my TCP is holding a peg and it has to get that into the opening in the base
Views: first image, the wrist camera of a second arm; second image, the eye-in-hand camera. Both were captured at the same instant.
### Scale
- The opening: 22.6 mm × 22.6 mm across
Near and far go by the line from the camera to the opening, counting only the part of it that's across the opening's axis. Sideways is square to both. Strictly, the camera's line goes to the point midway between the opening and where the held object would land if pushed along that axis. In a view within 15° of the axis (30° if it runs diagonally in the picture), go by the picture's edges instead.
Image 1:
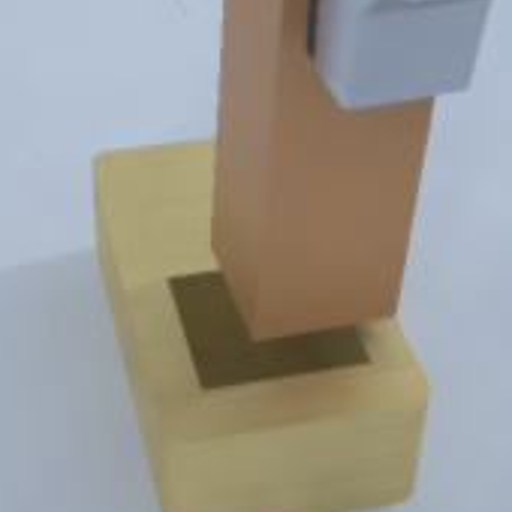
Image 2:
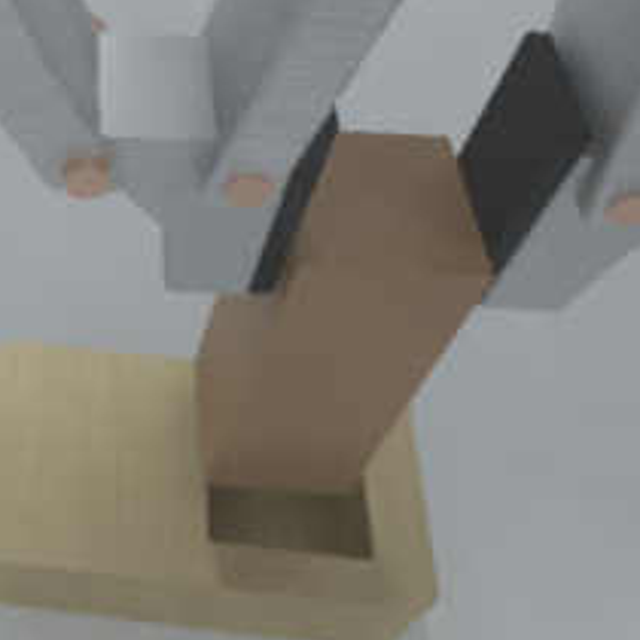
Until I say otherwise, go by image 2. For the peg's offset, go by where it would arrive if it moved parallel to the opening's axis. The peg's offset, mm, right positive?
-5 mm
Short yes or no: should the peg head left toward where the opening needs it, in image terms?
No
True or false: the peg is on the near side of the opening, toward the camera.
False
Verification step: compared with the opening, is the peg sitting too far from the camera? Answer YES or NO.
YES
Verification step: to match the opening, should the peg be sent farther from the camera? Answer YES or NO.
NO
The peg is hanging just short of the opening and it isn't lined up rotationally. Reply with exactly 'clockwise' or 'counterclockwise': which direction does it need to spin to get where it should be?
clockwise
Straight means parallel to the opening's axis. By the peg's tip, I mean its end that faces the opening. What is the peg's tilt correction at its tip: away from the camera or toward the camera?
The tip needs 2° away from the camera.
